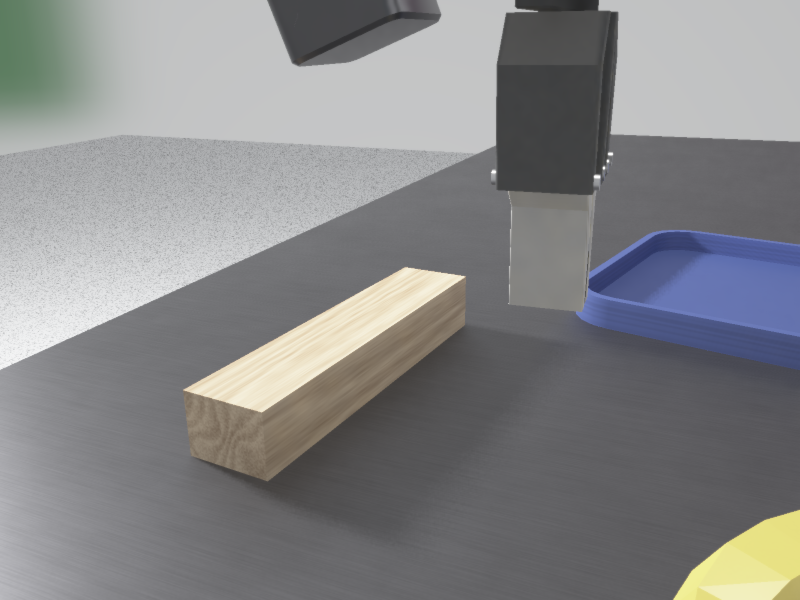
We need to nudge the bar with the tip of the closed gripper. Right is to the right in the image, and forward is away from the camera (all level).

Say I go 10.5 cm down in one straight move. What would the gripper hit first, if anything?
The table
